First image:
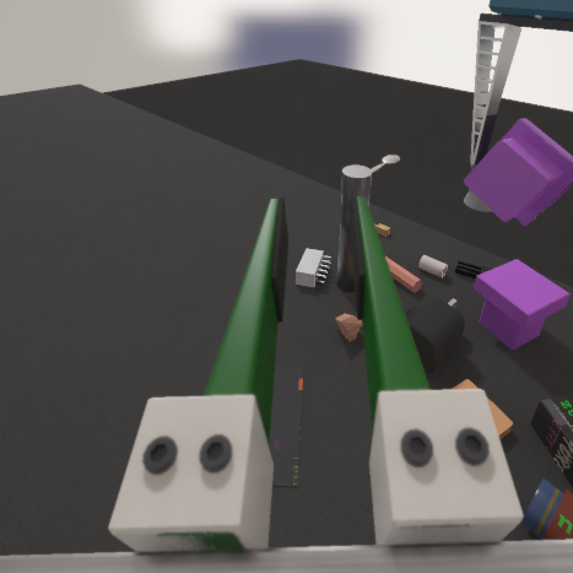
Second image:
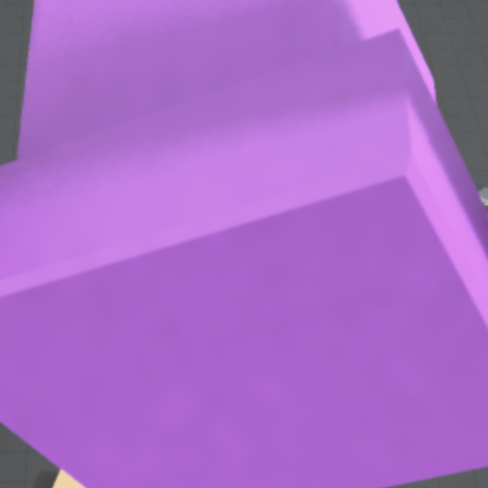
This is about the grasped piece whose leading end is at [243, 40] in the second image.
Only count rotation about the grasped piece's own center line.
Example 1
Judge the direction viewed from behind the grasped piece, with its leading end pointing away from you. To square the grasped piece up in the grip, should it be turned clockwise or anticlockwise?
Clockwise
